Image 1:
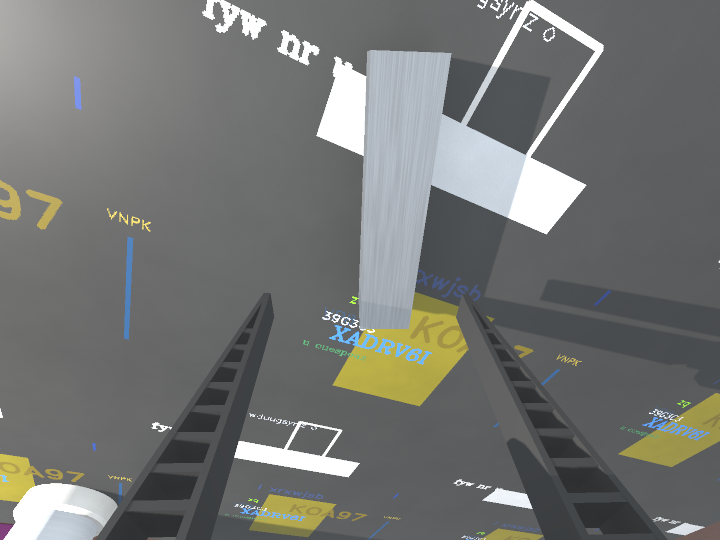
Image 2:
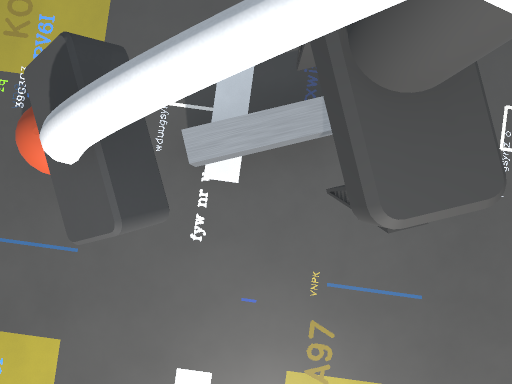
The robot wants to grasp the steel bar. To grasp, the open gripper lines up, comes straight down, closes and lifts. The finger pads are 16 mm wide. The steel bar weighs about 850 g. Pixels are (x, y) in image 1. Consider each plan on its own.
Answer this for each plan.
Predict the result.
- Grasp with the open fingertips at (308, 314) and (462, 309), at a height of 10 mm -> It swings in the fingers, since they grip too far from its center of mass.
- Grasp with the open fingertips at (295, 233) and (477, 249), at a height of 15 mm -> It's held firmly, and lifts cleanly.
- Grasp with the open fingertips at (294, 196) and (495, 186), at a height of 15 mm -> It's held firmly, and lifts cleanly.
